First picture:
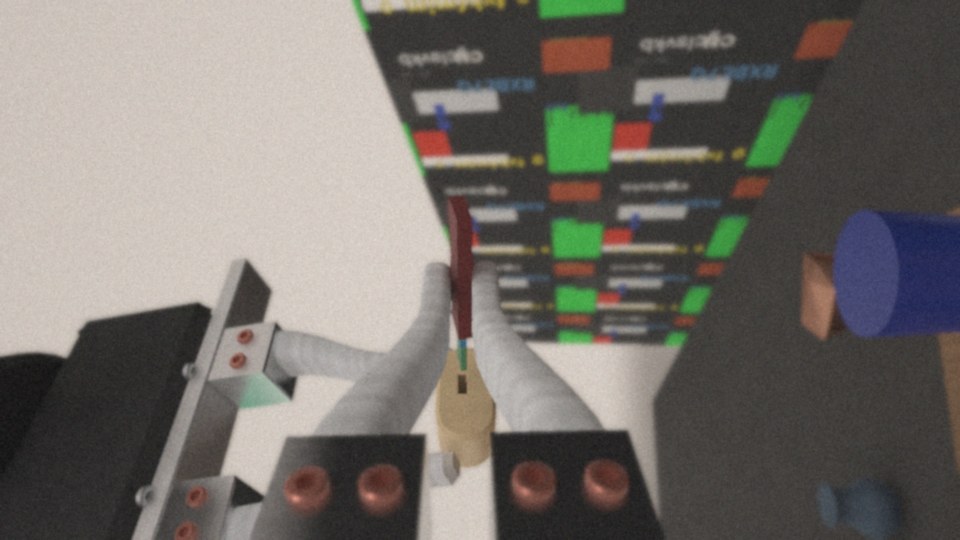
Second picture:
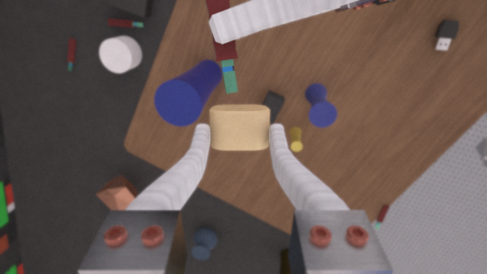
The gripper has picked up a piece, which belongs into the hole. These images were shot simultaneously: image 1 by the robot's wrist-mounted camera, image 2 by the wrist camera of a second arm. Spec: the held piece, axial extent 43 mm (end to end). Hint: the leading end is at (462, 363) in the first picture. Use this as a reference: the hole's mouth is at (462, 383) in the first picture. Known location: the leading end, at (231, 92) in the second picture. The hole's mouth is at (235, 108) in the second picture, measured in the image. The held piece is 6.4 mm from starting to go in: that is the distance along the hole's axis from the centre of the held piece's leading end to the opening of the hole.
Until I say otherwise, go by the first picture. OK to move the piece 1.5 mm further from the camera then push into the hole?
No. That move goes the wrong way. Swing the piece's back end 8.3° nearer to the camera, pivoting on its leading end. Roll it 11.5° clockwise, as seen from its back end. Move the piece 1.5 mm nearer to the camera. Then slide it straight in.
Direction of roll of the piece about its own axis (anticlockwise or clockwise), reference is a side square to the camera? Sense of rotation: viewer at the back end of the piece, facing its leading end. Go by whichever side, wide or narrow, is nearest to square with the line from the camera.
Anticlockwise
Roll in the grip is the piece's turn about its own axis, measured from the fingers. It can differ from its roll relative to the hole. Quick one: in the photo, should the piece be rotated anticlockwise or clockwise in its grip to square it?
It should be rotated clockwise in its grip.
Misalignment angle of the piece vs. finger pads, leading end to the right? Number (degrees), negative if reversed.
-0.7
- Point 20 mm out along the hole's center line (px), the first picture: (460, 335)
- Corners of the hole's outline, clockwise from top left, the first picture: (458, 374), (466, 374), (466, 393), (458, 393)
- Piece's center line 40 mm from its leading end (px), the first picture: (460, 222)
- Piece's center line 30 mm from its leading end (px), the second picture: (219, 11)
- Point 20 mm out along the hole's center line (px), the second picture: (235, 56)
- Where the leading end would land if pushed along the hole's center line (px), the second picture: (232, 108)
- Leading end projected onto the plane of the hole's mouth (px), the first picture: (462, 378)
